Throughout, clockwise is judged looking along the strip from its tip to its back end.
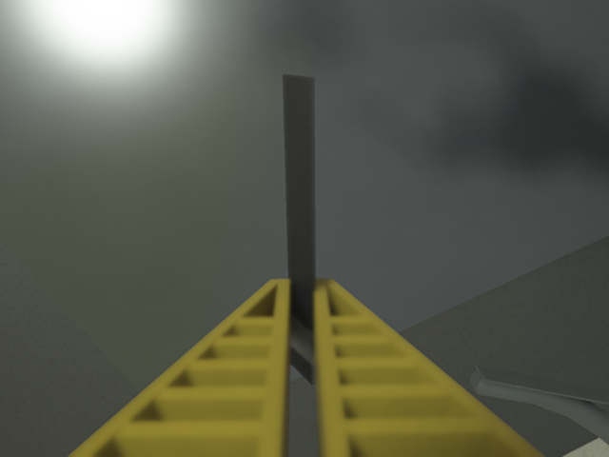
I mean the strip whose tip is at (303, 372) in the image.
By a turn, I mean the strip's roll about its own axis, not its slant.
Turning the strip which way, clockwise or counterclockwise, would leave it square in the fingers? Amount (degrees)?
32 degrees counterclockwise
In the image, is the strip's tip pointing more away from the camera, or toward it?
away
